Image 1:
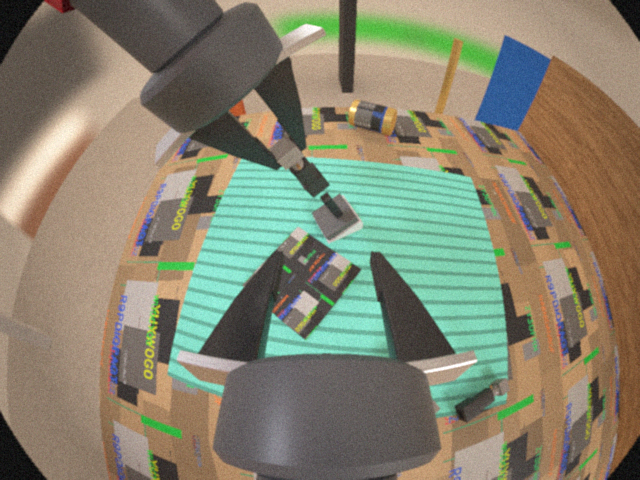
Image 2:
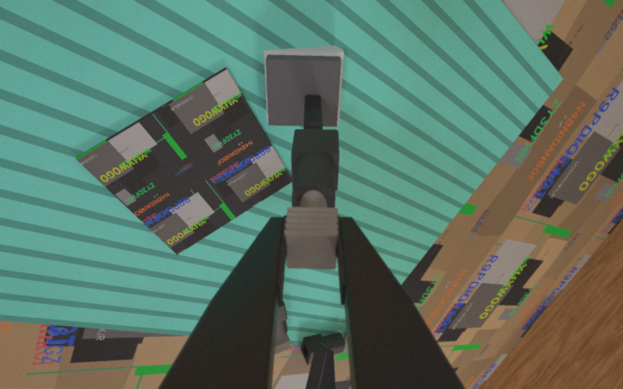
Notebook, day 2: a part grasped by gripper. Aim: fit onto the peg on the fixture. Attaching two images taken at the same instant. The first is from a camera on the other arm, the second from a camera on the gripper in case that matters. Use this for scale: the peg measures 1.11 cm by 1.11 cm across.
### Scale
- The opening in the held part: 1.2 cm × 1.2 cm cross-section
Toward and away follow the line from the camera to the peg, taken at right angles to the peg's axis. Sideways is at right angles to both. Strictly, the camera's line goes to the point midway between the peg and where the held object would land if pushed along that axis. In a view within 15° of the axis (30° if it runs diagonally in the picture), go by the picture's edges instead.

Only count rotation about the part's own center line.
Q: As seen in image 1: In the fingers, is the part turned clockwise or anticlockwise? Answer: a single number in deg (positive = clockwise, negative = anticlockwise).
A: 0

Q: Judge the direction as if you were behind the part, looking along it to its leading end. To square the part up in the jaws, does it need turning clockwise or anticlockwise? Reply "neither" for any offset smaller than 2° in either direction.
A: neither
